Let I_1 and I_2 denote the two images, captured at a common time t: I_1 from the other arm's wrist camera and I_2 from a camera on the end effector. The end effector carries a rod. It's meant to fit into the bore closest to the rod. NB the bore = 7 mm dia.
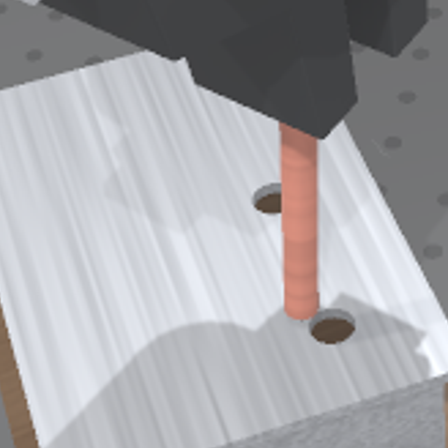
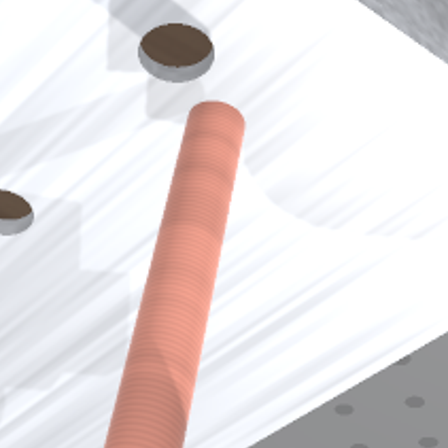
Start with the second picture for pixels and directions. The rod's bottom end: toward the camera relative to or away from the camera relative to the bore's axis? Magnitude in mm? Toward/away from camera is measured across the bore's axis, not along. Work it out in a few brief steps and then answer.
The second picture: tip at (217, 116), bore at (176, 53)
The first picture: tip at (301, 312), bore at (332, 325)
Let g be the gap along the axis, d the offset away from the second picture's camera, and s the offset to the right in the second picture
s ≈ 3.8 mm
In the second picture it looks 5.4 mm out along the axis: 0.63 g + 0.78 d - 0.02 s = 5.4
In the first picture it looks -4.2 mm across the axis (right is positive): -0.8 d - 0.6 s = -4.2
Solving: g = 5.7 mm, d = 2.4 mm
=> 2.4 mm away
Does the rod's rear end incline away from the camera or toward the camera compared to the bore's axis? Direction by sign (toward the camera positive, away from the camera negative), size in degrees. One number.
0
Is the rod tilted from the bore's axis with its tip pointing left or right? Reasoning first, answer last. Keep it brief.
Tip at (217, 116)
30 mm back along its center line: (152, 408)
If it were straight, that would be at (218, 415)
The difference has a component of 66.0 px left
At about 14.93 px/mm, that's 66.0 / 14.93 = 4.4 mm
Its rear end leans asin(4.4 / 30) = 8° that way, so its tip points right
=> right
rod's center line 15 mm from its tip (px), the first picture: (300, 231)
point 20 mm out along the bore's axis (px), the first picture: (321, 233)
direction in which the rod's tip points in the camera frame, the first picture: [-0.01, 0.73, 0.69]
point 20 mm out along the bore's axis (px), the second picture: (168, 215)
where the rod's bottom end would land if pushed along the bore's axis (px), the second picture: (217, 74)
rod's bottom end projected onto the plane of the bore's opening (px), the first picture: (305, 337)
